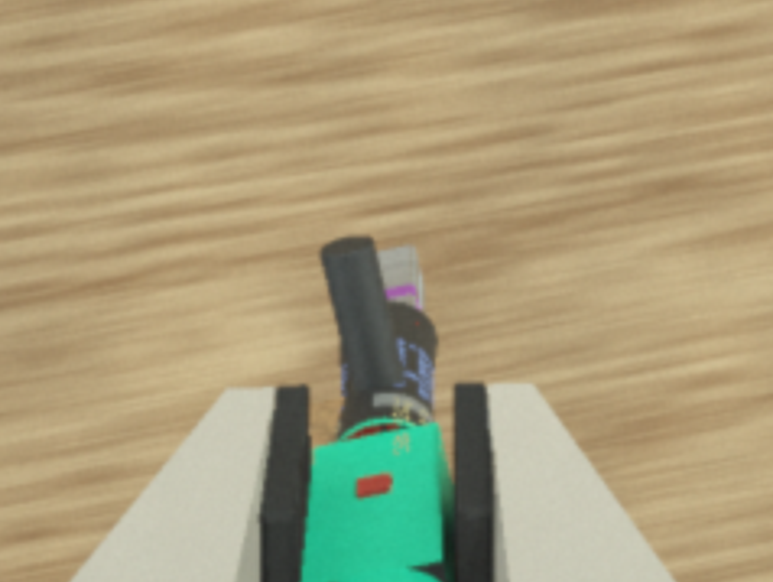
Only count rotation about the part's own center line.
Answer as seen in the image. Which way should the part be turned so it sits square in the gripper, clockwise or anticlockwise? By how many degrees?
Clockwise, 12 degrees

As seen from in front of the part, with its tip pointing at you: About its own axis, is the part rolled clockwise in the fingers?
Yes

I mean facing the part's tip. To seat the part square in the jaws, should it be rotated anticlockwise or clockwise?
Anticlockwise
